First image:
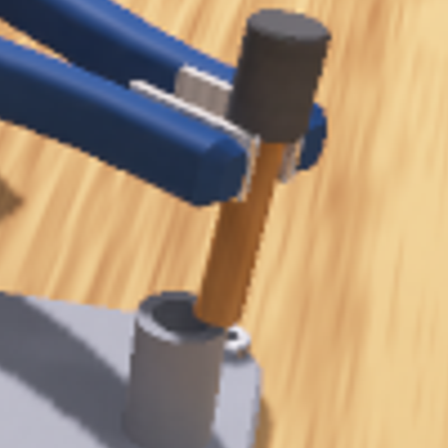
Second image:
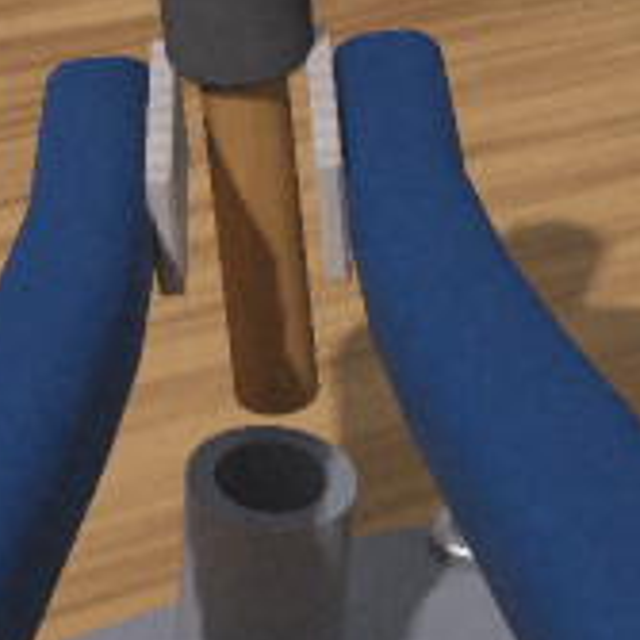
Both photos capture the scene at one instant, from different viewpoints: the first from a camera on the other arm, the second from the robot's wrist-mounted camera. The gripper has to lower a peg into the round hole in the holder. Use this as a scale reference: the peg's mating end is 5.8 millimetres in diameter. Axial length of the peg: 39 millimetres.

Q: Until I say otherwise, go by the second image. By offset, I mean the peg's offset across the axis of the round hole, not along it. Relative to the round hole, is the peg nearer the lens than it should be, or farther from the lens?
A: Farther

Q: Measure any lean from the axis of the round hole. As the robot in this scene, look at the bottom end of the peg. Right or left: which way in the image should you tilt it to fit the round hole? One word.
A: left
